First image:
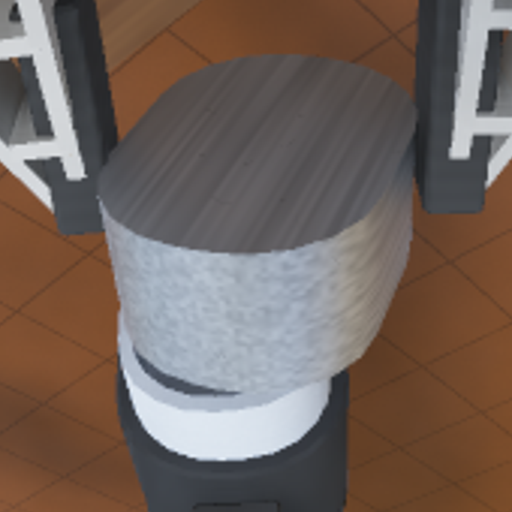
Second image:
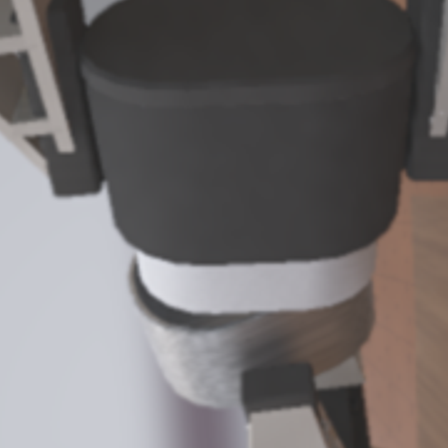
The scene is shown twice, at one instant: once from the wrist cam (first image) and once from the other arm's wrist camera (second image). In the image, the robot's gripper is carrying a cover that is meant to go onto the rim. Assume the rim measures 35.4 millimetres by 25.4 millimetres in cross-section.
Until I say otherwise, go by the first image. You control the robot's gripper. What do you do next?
Swing the cover's back end 8° to the near side, pivoting on its leading end. Turn it 22° counterclockwise, as seen from its back end. Shift the cover 6.0 mm left and 2.2 mm to the far side. Then push it straight on.

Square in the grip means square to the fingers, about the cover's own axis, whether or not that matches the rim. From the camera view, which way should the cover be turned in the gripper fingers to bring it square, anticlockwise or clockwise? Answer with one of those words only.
anticlockwise
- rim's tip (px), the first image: (222, 292)
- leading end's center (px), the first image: (271, 273)
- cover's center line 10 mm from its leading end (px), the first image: (267, 204)
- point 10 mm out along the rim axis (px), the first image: (214, 236)
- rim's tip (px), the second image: (257, 250)
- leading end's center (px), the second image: (245, 249)
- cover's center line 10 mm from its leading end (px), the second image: (256, 292)
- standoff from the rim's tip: 5.0 mm
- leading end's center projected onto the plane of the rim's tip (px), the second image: (244, 225)
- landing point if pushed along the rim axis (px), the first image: (273, 300)

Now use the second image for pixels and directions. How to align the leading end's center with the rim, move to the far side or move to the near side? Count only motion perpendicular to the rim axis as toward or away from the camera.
near side

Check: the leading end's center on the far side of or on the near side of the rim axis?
far side

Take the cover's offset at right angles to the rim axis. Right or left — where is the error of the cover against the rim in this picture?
Left

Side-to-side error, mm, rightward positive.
-1.8 mm
